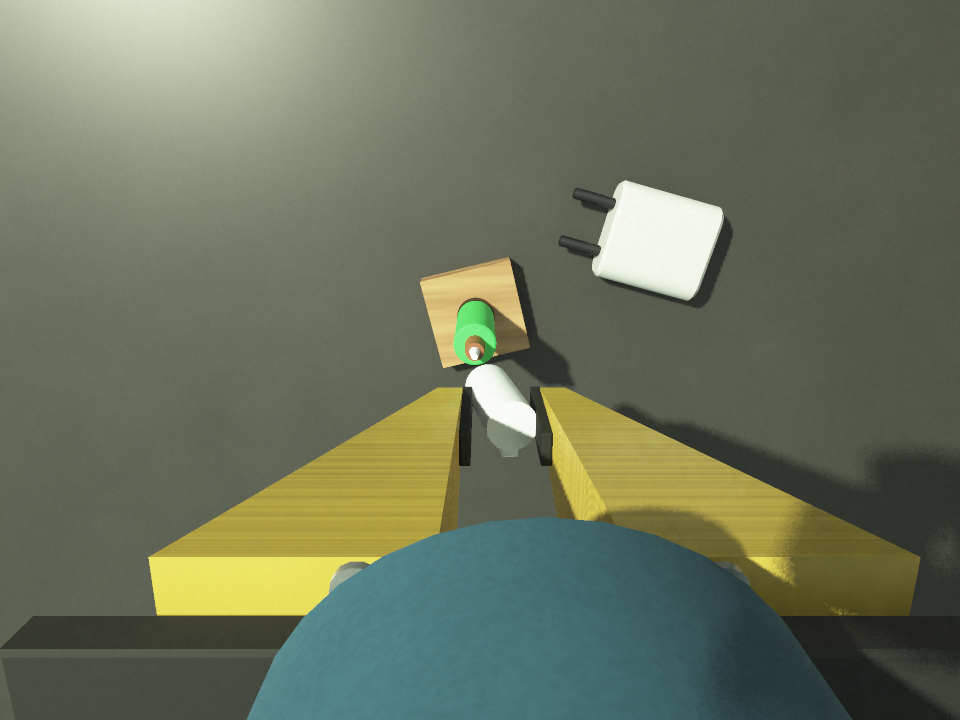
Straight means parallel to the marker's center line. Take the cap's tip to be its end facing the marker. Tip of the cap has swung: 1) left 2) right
1
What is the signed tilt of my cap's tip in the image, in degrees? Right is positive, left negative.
-11°
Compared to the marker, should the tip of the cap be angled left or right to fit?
Right.
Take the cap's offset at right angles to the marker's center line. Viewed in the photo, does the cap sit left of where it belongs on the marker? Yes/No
No
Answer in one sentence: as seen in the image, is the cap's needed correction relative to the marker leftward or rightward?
Its needed correction is leftward.
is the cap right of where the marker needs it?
yes
